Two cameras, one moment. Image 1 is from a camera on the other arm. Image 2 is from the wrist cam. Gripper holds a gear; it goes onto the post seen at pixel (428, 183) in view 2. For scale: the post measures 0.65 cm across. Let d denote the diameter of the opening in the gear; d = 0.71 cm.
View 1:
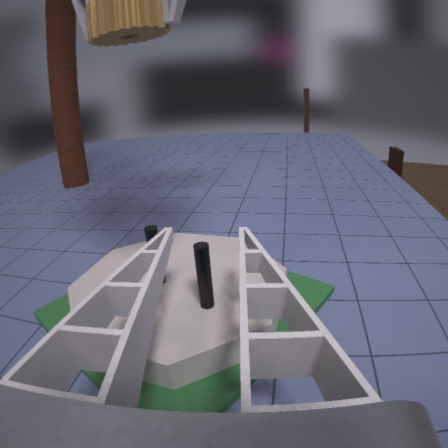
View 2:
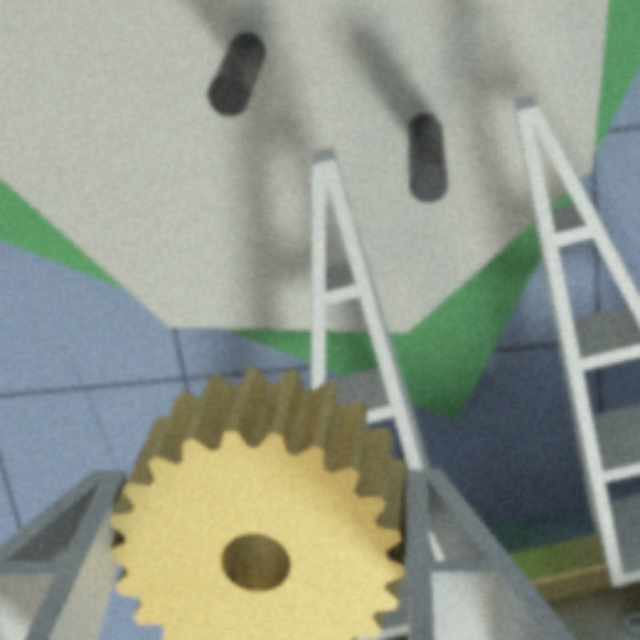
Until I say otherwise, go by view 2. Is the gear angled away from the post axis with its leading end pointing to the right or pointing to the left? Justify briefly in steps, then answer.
Leading end at (274,490)
10 mm back along its center line: (261,539)
If it were straight, that would be at (266,540)
The difference has a component of 4.7 px to the left
At about 9.79 px/mm, that's 4.7 / 9.79 = 0.5 mm
Its back end leans asin(0.5 / 10) = 3° that way, so its leading end points to the right
So: right
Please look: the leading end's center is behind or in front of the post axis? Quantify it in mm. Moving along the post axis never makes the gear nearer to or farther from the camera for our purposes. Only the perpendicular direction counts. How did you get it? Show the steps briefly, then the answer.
View 2: leading end at (274,490), post at (428,183)
View 1: leading end at (129,36), post at (200,245)
Let g be the gap along the axis, d the offset away from view 2's camera, and s the offset to the right in view 2
s ≈ -17.9 mm
In view 2 it looks 31.2 mm out along the axis: 0.3 g + 0.94 d + 0.13 s = 31.2
In view 1 it looks 75.3 mm out along the axis: 0.9 g - 0.39 d - 0.19 s = 75.3
Solving: g = 83.8 mm, d = 8.9 mm
So: behind, 8.9 mm
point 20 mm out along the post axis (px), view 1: (196,198)
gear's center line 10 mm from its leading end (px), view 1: (127,11)
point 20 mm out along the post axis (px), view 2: (431,225)
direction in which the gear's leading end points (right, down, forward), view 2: [0.03, -0.52, 0.85]
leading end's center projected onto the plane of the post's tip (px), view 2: (314,230)
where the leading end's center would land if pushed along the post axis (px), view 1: (153,249)
